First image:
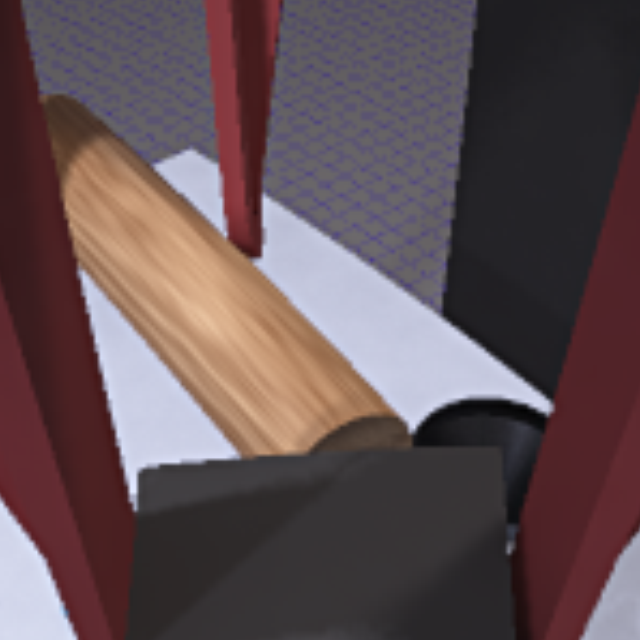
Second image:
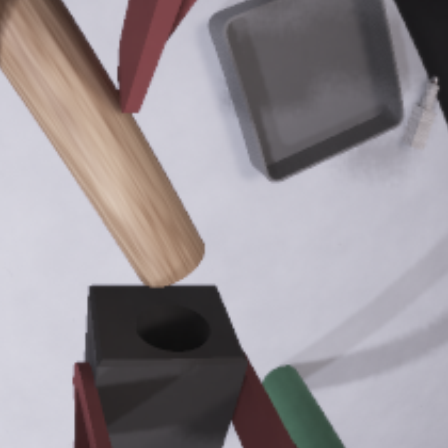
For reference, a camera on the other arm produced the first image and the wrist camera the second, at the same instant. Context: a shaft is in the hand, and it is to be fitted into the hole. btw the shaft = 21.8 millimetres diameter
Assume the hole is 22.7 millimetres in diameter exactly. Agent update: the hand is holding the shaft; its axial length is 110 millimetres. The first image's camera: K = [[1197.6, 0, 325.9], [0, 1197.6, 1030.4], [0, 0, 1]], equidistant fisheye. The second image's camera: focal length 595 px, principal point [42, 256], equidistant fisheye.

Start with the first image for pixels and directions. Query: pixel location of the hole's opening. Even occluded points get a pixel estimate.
[345, 519]
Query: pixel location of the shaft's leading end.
[348, 471]
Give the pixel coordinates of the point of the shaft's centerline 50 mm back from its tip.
[185, 288]
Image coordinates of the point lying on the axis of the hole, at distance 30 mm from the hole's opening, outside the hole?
[345, 356]
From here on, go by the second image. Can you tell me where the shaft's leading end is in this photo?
[171, 260]
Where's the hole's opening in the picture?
[172, 326]
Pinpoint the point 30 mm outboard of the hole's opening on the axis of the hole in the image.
[186, 238]
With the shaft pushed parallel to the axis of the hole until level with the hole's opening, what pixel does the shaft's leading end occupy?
[164, 305]
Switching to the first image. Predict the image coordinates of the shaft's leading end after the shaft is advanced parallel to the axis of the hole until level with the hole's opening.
[348, 563]
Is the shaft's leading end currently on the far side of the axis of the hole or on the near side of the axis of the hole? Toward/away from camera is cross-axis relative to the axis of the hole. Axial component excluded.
Far side
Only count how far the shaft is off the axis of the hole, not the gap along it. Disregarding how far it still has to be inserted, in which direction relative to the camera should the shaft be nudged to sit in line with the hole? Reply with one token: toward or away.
toward
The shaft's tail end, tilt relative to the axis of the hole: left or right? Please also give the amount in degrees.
Left, 32.1°
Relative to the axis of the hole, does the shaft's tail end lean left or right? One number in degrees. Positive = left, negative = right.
+32.1
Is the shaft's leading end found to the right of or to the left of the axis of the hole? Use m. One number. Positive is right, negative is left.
+0.0004
